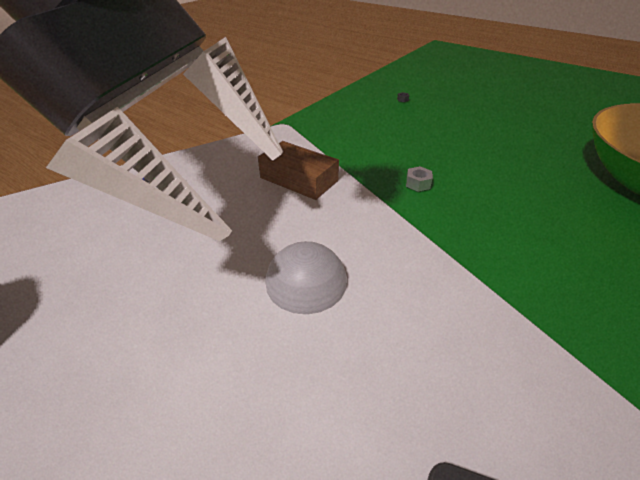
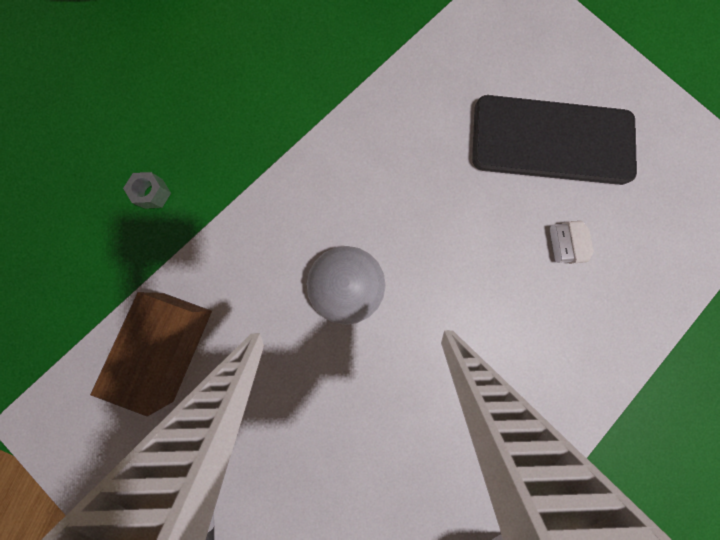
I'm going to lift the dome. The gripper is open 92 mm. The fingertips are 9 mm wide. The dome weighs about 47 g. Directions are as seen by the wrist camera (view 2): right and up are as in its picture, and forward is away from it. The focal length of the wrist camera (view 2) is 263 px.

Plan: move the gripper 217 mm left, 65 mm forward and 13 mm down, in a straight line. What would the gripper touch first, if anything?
The block

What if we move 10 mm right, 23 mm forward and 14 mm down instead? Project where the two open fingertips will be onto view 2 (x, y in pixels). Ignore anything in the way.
(293, 352) and (447, 350)
